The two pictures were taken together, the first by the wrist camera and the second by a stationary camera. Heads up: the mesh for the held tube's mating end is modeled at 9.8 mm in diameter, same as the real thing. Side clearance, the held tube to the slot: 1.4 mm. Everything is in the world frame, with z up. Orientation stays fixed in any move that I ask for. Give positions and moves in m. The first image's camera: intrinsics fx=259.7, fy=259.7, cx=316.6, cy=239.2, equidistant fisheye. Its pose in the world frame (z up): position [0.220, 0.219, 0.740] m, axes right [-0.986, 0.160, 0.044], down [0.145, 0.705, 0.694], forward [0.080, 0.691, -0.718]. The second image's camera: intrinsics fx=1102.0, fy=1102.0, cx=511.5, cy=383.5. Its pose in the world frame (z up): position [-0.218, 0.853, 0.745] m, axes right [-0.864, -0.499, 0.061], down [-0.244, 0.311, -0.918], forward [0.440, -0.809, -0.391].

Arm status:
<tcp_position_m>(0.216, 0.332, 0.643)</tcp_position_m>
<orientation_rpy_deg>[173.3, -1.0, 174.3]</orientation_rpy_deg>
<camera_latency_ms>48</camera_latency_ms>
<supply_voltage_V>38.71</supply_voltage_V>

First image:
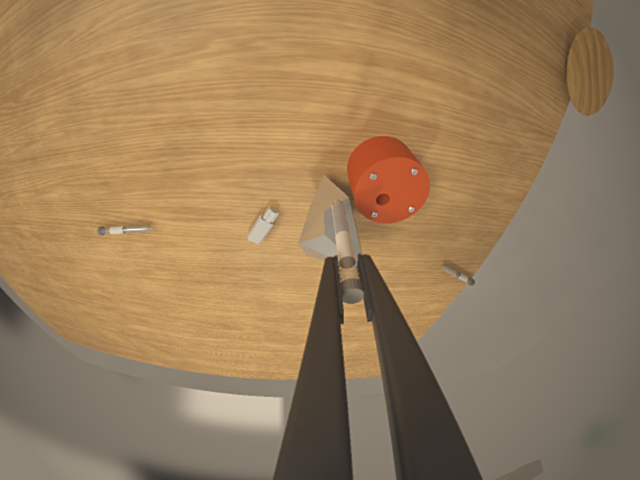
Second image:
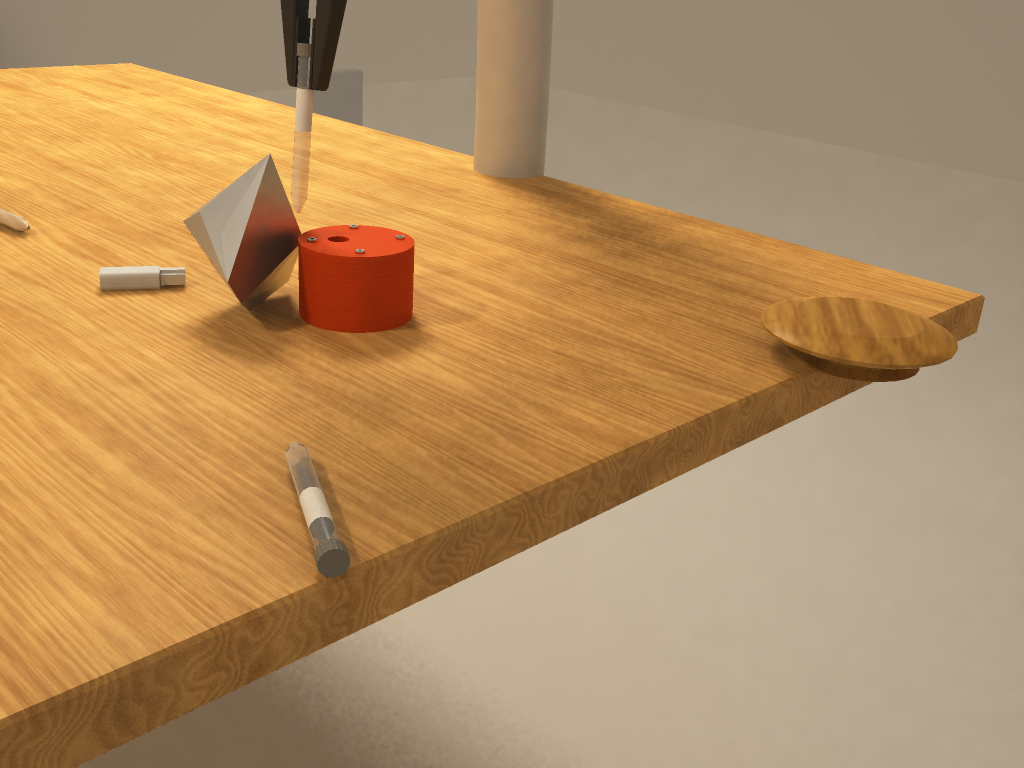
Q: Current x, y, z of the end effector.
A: (0.216, 0.332, 0.643)
